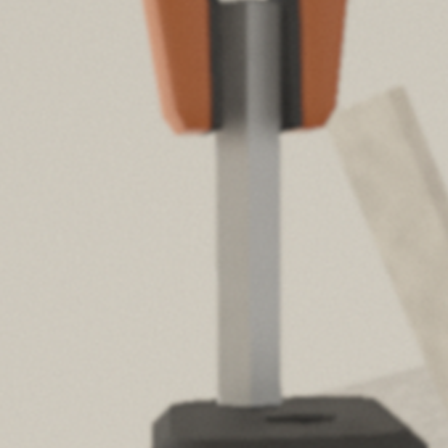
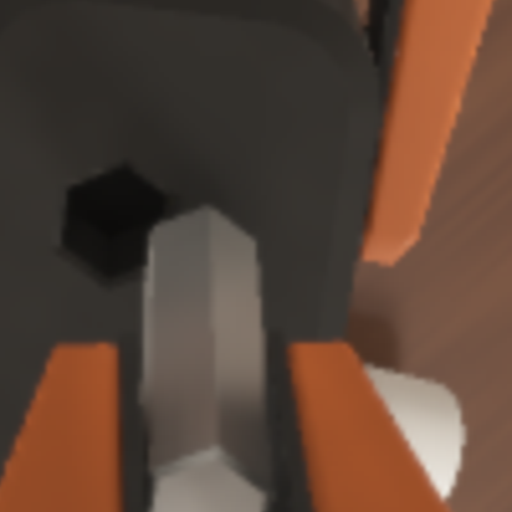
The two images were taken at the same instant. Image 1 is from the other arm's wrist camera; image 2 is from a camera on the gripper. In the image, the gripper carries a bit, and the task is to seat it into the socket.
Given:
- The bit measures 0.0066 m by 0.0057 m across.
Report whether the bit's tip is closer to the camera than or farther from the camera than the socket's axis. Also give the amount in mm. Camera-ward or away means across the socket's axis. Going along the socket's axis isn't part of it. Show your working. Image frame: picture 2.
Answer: Picture 2: tip at (199, 259), socket at (117, 224)
Picture 1: tip at (249, 406), socket at (303, 418)
Let g be the gap along the axis, d the offset away from picture 2's camera, and s the offset to the right in picture 2
s ≈ 4.5 mm
In picture 2 it looks 1.9 mm out along the axis: 0.31 g + 0.95 d - 0.04 s = 1.9
In picture 1 it looks 1.2 mm out along the axis: 0.99 g + 0.12 d - 0.03 s = 1.2
Solving: g = 1.1 mm, d = 1.8 mm
=> 1.8 mm farther
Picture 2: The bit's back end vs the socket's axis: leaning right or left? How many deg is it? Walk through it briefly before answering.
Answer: Tip at (199, 259)
30 mm back along its center line: (205, 465)
If it were straight, that would be at (217, 467)
The difference has a component of 12.1 px left
At about 21.43 px/mm, that's 12.1 / 21.43 = 0.6 mm
Its back end leans asin(0.6 / 30) = 1° that way, so its tip points right
=> 1° left
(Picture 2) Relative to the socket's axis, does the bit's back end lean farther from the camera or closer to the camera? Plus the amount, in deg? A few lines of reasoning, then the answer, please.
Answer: Tip at (199, 259)
30 mm back along its center line: (205, 465)
If it were straight, that would be at (217, 467)
The difference has a component of 2.2 px closer to the camera
At about 19.82 px/mm, that's 2.2 / 19.82 = 0.1 mm
Its back end leans asin(0.1 / 30) = 0° that way
=> 0°
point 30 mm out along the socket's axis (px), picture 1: (295, 81)
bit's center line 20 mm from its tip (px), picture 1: (247, 184)
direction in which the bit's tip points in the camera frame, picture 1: [0.00, 0.99, 0.13]
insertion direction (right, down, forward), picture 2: [0.00, -0.31, 0.95]
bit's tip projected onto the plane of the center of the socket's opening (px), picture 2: (199, 252)
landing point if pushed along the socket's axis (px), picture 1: (249, 418)
